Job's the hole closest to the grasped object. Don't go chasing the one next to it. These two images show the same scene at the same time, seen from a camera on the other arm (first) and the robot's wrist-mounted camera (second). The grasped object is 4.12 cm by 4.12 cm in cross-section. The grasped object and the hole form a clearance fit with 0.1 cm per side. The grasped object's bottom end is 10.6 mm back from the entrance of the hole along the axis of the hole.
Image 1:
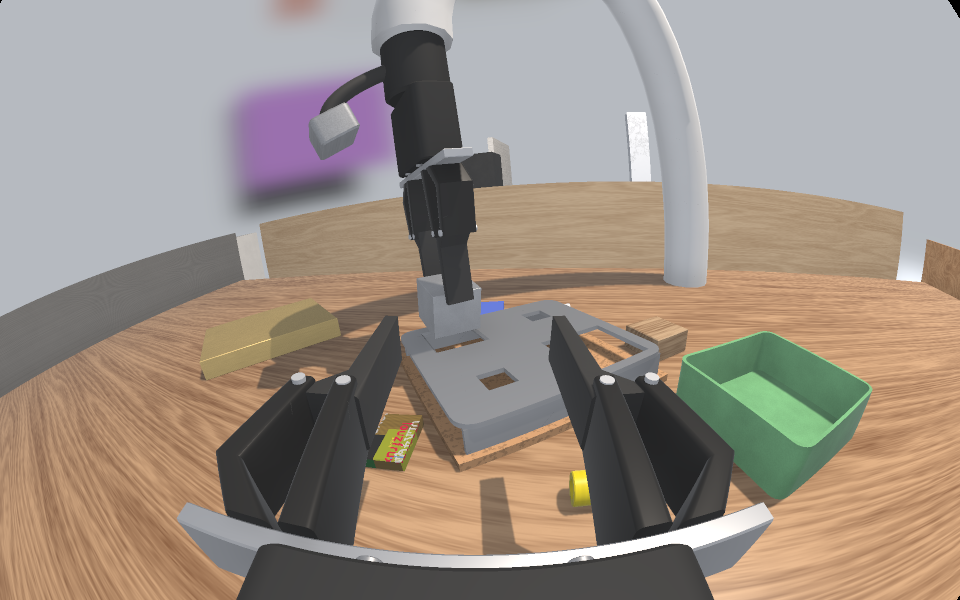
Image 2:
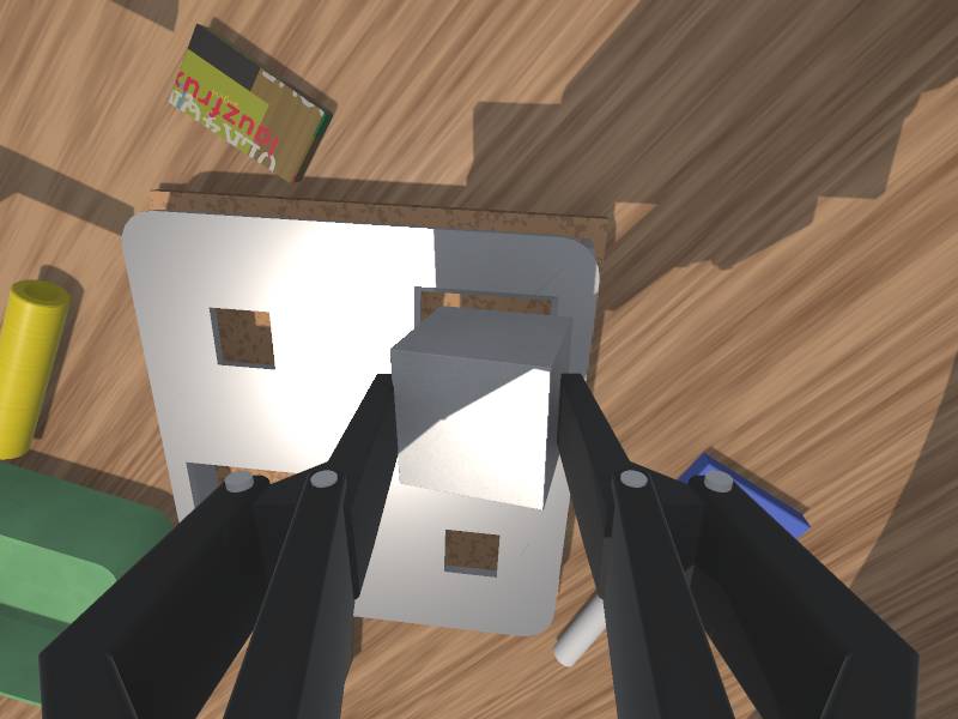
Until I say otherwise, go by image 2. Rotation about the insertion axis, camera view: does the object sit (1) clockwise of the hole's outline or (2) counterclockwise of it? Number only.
2
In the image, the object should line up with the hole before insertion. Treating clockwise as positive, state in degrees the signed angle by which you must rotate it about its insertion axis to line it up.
+2.8°
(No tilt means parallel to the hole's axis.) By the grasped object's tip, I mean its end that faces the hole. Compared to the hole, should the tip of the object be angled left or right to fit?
Left.
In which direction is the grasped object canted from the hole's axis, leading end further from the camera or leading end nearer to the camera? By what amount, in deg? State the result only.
3.1° nearer
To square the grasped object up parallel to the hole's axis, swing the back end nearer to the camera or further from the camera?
nearer
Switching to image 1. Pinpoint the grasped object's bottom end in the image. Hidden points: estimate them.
(448, 322)
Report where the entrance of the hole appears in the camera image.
(453, 336)
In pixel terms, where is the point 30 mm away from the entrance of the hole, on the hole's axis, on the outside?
(449, 303)
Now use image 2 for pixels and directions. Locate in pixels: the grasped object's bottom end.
(503, 372)
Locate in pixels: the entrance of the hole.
(481, 358)
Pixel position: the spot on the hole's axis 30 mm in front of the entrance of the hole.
(471, 397)
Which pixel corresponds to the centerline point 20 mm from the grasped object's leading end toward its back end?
(486, 400)
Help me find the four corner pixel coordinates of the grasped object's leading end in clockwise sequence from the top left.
(441, 305), (572, 317), (564, 437), (445, 419)
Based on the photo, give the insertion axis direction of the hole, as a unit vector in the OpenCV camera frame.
[0.10, -0.38, 0.92]
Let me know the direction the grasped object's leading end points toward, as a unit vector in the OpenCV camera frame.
[0.29, -0.38, 0.88]
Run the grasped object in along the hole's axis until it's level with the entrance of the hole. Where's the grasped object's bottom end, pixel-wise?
(505, 359)
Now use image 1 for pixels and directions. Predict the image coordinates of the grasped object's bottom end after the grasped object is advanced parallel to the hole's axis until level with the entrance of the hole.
(450, 333)
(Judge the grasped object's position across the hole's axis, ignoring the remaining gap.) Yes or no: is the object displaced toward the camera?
No
